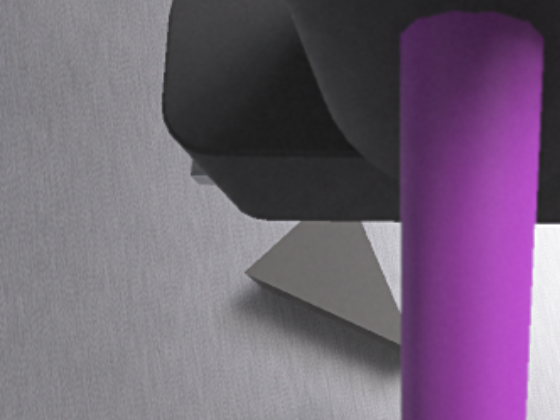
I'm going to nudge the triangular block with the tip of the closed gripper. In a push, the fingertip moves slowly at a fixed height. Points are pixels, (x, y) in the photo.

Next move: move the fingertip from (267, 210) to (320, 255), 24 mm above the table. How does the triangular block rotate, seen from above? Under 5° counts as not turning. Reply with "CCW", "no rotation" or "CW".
no rotation
